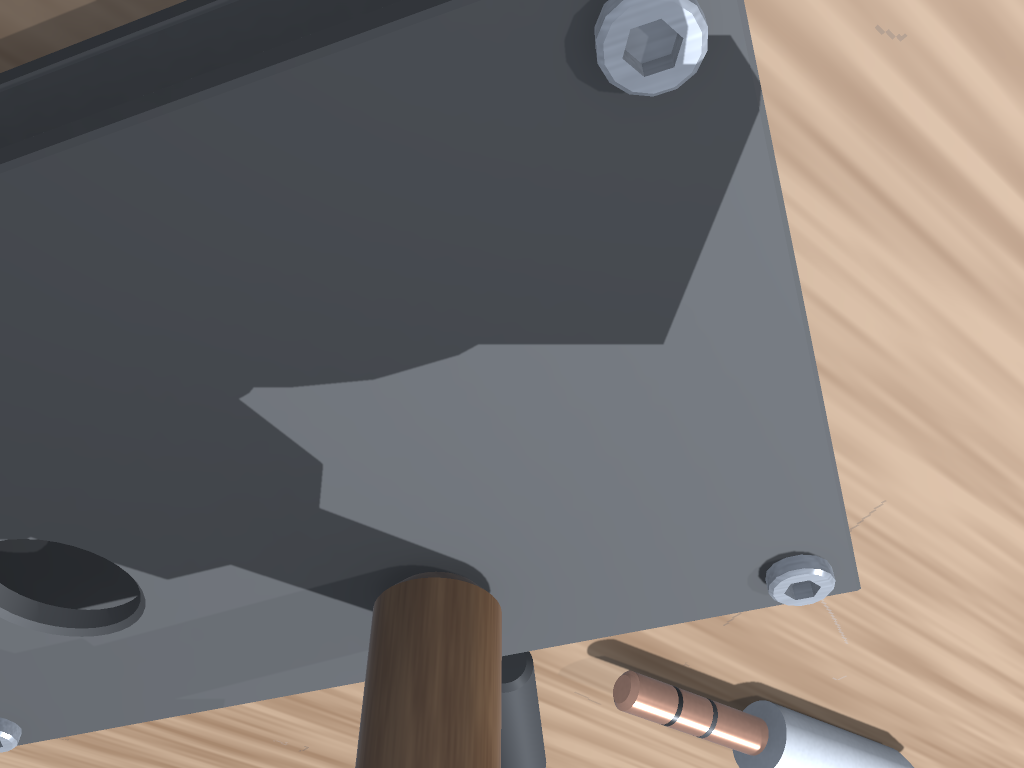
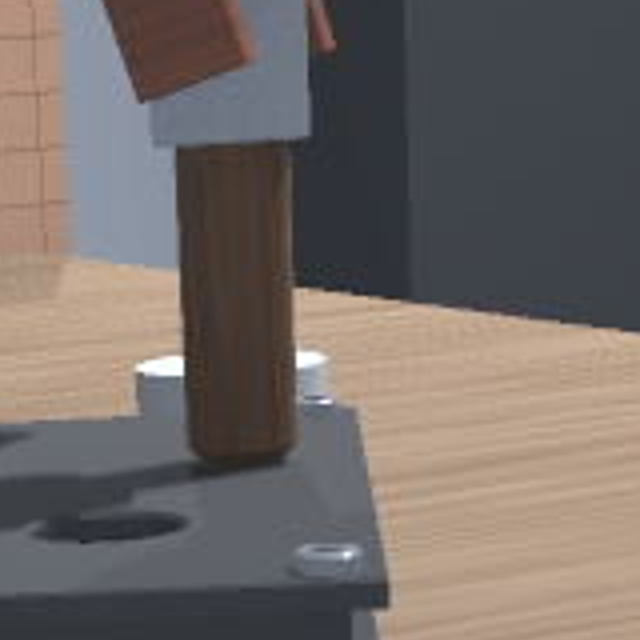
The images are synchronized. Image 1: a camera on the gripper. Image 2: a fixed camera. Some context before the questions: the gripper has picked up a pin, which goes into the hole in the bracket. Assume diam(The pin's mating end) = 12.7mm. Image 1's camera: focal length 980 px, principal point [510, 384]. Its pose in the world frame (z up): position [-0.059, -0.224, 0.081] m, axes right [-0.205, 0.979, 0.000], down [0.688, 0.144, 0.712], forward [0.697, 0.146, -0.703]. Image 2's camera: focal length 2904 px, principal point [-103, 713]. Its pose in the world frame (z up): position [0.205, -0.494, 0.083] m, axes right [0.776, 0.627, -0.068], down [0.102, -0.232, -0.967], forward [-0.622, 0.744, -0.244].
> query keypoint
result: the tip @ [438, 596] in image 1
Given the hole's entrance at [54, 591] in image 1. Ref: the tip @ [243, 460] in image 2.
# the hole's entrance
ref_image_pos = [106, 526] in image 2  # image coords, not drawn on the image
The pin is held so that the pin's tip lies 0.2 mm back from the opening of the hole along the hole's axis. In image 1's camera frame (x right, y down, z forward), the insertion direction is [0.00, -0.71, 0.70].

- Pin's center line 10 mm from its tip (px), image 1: [433, 689]
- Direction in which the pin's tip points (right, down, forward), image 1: [0.00, -0.71, 0.70]
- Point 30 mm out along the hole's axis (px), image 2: [91, 235]
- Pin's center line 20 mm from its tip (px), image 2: [236, 286]
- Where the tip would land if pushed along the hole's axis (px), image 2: [243, 462]
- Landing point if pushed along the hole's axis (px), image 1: [438, 595]
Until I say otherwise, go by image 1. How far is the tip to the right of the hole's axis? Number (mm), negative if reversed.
36.8
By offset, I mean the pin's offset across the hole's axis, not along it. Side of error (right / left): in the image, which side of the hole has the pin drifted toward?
Right
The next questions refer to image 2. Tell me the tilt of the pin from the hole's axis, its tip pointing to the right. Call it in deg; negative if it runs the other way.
0
